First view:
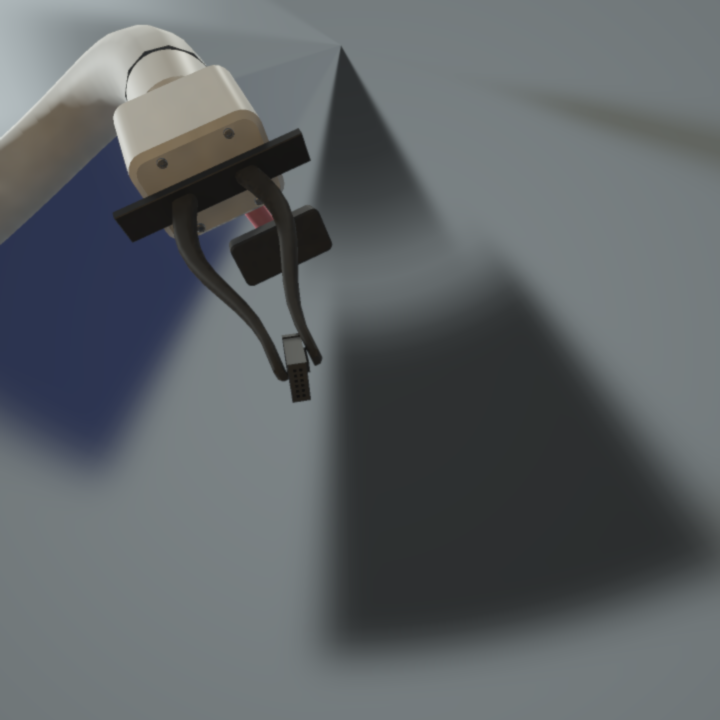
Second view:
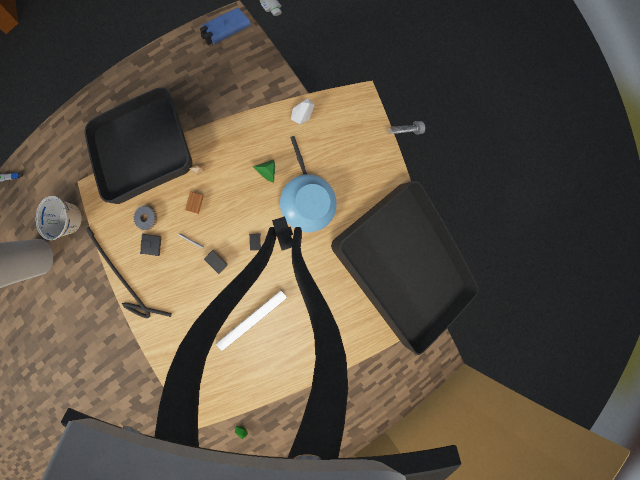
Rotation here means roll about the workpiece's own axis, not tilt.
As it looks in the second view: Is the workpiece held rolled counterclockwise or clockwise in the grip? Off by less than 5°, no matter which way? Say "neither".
counterclockwise
